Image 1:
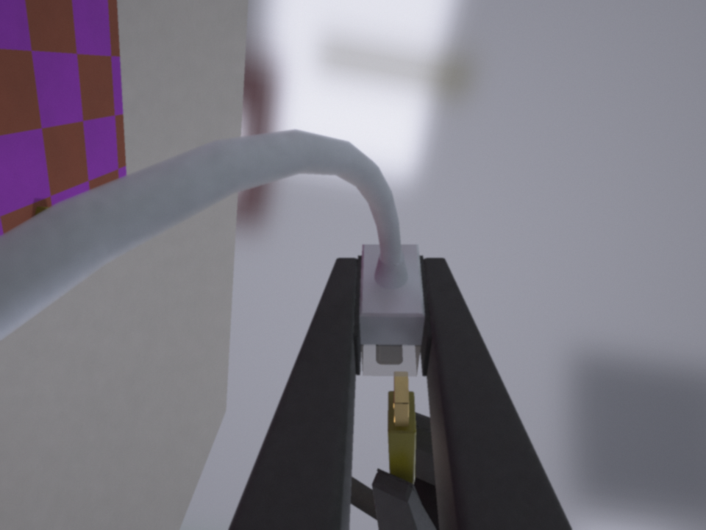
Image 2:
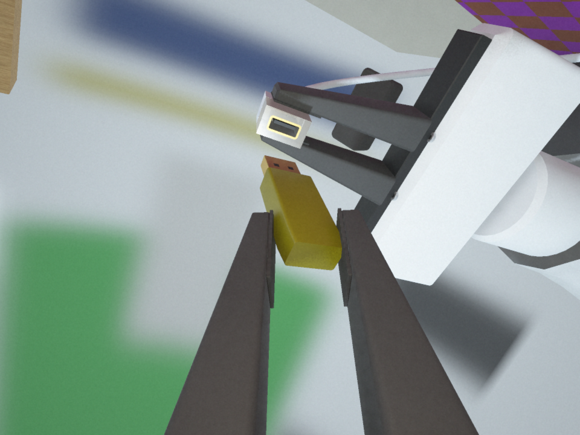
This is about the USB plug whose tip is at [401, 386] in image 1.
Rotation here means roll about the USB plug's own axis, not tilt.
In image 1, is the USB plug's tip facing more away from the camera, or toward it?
toward

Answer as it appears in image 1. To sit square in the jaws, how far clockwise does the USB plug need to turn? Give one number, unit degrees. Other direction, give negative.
+23

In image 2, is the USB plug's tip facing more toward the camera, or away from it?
away
